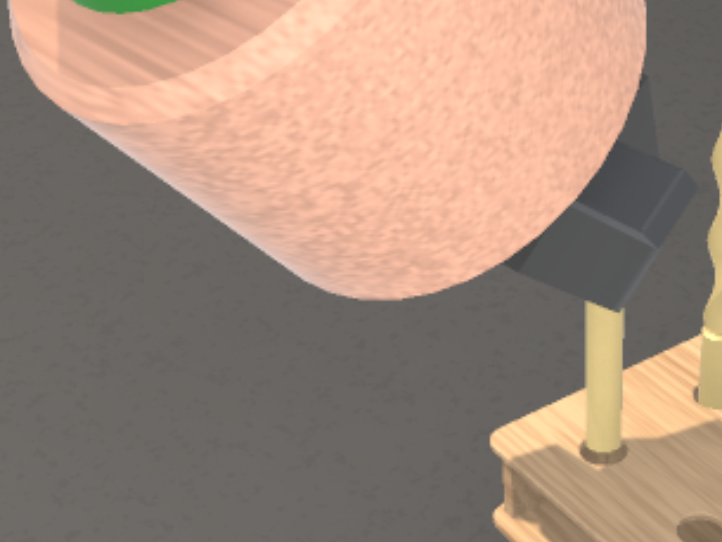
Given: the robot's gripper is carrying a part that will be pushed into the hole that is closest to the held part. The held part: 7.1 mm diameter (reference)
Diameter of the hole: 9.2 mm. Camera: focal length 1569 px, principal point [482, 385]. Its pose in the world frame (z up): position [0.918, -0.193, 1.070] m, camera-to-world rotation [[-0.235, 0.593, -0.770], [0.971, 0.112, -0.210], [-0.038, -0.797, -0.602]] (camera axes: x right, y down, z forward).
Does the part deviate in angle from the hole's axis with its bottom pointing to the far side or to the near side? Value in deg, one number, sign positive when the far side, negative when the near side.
-11
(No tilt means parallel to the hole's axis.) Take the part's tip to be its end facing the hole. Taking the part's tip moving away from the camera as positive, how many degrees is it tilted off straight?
-11°
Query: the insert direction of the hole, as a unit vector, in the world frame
[0.00, 0.00, -1.00]
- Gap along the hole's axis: 0.7 mm
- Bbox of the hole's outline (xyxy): [579, 435, 626, 464]
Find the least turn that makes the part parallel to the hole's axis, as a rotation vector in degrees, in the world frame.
[-2, 11, 0]
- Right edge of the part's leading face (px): [617, 446]
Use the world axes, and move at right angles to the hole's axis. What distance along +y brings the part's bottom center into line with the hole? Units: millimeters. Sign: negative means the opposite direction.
0.0
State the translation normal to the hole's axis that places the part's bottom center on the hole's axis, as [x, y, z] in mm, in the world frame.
[0.1, 0.0, 0.0]
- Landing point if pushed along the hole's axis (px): [603, 449]
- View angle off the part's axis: 61 deg
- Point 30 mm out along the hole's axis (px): [604, 324]
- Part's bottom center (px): [603, 446]
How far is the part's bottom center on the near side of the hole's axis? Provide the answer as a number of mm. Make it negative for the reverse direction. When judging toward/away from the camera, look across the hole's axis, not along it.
-0.1
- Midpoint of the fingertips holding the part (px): [613, 266]
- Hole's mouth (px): [603, 449]
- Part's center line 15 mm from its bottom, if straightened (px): [603, 385]
